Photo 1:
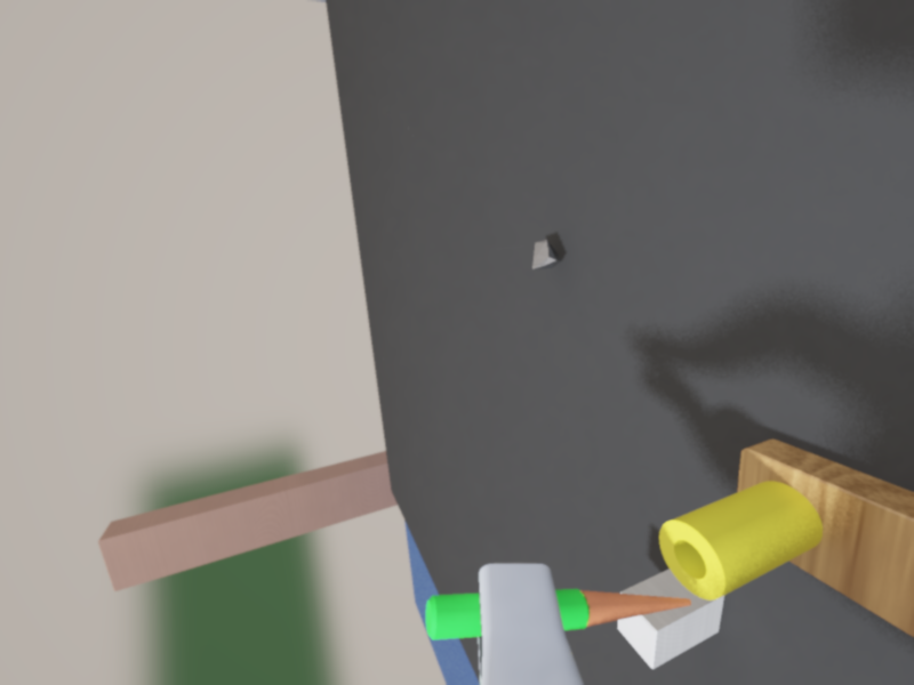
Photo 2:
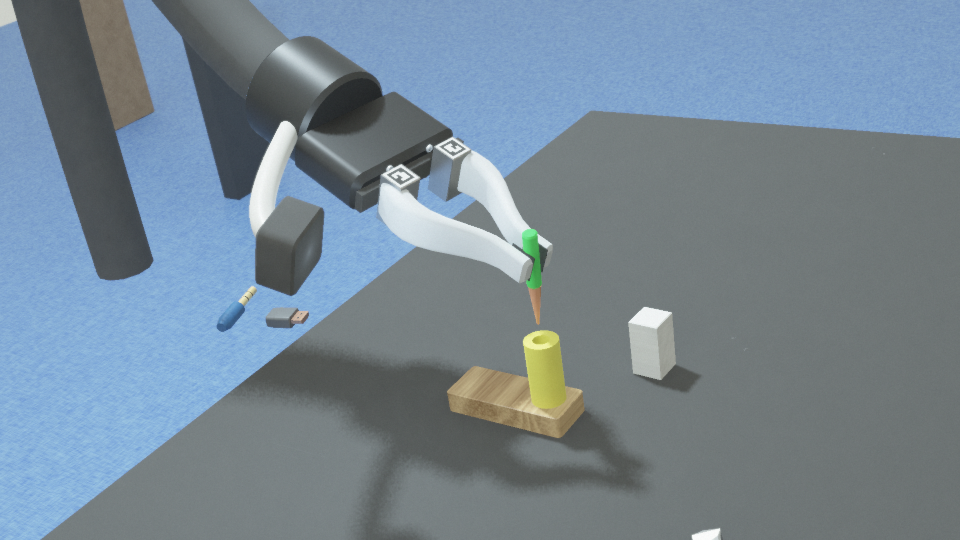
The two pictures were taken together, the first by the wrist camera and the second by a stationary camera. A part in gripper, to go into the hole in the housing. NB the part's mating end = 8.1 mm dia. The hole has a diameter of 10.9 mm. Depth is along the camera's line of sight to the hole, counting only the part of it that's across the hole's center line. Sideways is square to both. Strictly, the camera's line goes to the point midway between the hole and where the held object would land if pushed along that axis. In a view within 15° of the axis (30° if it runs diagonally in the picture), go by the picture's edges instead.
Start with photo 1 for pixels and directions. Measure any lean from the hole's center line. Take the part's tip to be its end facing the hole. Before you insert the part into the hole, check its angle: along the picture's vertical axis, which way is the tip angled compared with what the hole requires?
Down

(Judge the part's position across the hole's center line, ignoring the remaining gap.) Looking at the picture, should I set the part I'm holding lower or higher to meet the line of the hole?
higher

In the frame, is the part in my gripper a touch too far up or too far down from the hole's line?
down

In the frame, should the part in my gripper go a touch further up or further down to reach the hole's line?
up
